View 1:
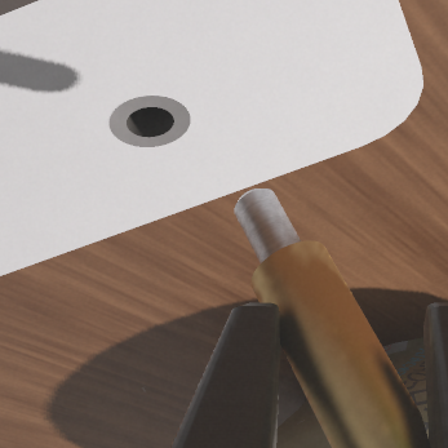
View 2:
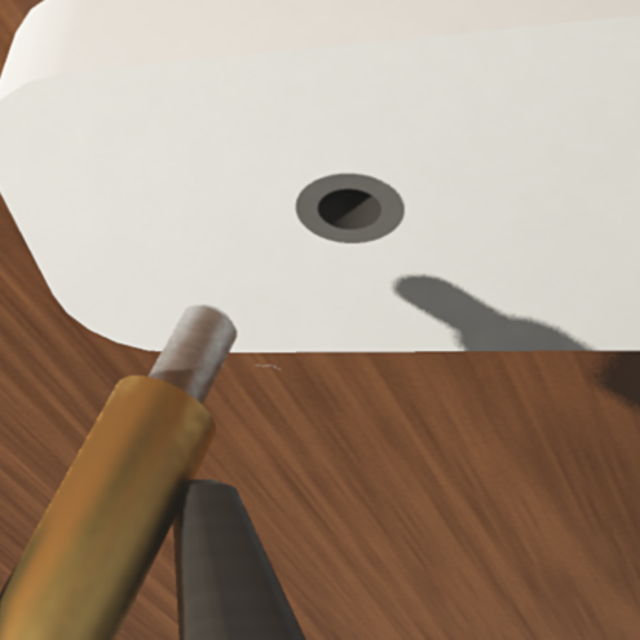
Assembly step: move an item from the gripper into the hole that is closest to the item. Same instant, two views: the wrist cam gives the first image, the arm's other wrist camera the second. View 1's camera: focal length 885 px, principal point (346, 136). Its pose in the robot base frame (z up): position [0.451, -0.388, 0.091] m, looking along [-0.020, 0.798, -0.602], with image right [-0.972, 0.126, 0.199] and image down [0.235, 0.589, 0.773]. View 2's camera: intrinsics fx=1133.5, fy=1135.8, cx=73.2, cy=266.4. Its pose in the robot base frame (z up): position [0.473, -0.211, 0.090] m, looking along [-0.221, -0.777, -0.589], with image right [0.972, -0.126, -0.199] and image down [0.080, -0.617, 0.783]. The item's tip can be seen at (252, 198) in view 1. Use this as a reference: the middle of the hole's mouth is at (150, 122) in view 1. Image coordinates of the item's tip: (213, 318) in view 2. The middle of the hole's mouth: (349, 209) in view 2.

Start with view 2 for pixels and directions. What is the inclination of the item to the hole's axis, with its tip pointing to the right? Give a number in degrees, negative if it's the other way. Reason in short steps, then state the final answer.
Tip at (213, 318)
30 mm back along its center line: (67, 598)
If it were straight, that would be at (164, 630)
The difference has a component of 101.3 px to the left
At about 12.66 px/mm, that's 101.3 / 12.66 = 8.0 mm
Its back end leans asin(8.0 / 30) = 15° that way, so its tip points to the right
Answer: 15

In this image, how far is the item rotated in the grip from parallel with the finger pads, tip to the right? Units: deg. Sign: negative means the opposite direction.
27

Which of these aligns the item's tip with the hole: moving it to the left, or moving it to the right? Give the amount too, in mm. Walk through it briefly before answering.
Tip at (213, 318), hole at (349, 209)
Gap along the axis ≈ 15.4 mm
Pushed straight in, it lands at (232, 195)
Its miss has a component of 117.6 px to the left
Scale that way ≈ 10.09 px/mm
Offset = 117.6 / 10.09 = 11.7 mm
Answer: 11.7 mm right

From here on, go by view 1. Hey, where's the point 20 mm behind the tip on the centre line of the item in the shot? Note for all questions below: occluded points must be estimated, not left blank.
(322, 330)

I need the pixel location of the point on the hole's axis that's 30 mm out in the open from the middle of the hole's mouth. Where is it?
(167, 324)

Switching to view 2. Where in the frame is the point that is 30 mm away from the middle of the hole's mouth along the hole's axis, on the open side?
(329, 477)

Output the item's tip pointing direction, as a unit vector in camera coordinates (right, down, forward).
[0.45, -0.72, 0.53]

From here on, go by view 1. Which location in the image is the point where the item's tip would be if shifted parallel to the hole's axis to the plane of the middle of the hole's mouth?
(236, 105)

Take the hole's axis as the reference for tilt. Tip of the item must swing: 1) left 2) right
2

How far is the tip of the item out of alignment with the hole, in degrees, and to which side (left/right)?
15 degrees, left
